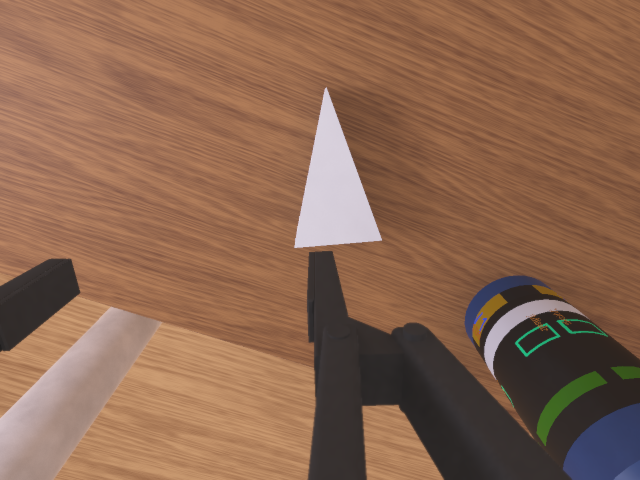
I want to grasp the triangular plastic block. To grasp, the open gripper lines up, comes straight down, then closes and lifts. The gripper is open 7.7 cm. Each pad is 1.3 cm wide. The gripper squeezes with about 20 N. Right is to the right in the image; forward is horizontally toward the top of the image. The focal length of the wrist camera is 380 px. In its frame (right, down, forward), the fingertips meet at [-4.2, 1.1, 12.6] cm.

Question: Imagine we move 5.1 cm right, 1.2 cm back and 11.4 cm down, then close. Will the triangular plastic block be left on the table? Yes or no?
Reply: No
